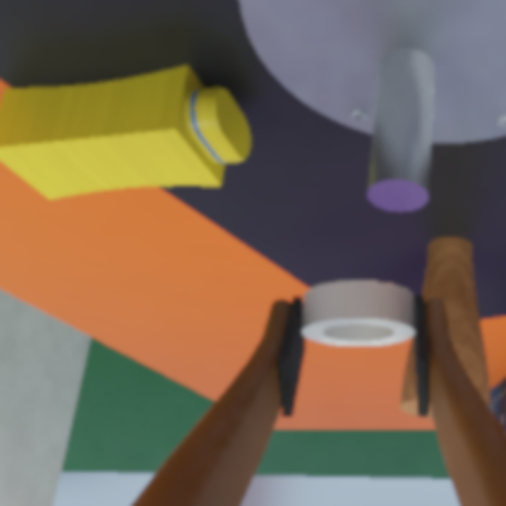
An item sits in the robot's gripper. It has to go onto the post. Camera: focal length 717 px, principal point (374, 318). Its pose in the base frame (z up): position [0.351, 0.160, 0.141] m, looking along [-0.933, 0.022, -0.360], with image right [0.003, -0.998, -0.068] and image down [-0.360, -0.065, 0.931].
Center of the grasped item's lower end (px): (358, 297)
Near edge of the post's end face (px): (399, 179)
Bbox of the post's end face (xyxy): [367, 179, 428, 211]
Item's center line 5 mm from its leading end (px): (358, 317)
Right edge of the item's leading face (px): (413, 297)
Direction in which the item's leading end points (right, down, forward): [0.00, -0.97, 0.26]
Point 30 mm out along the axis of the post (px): (390, 307)
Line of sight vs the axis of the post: 59°
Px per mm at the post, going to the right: 4.0
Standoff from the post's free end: 29 mm
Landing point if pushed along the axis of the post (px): (367, 190)
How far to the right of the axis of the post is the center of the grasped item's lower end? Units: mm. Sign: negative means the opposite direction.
-8
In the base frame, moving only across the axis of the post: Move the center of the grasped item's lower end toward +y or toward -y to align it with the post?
-y
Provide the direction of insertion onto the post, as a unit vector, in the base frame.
[0.00, 0.00, -1.00]
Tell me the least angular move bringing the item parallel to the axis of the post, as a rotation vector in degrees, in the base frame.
[-4, 6, 0]
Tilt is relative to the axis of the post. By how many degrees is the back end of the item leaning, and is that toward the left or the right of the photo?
4°, toward the right.
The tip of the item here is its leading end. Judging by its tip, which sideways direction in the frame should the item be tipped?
Right
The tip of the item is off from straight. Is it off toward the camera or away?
toward
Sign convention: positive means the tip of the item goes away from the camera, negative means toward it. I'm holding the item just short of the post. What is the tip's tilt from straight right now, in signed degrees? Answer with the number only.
-6
